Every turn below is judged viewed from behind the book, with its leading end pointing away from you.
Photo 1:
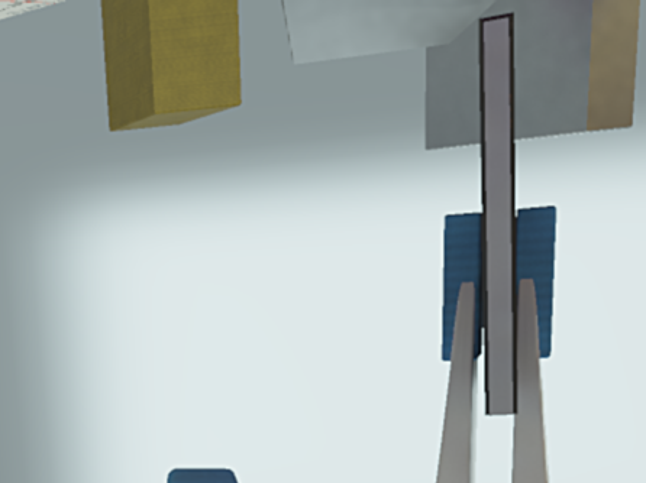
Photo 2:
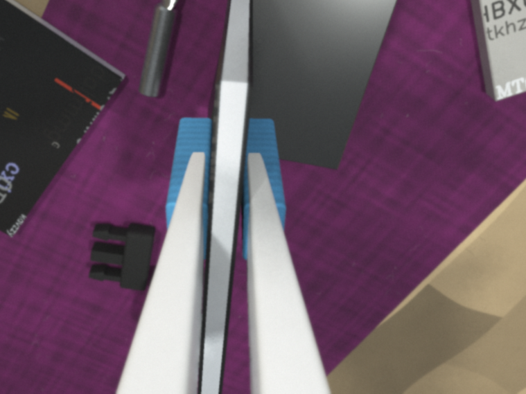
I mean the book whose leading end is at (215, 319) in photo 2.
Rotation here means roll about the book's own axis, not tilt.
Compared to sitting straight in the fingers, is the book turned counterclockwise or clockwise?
Clockwise

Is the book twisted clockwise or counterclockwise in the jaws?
Clockwise
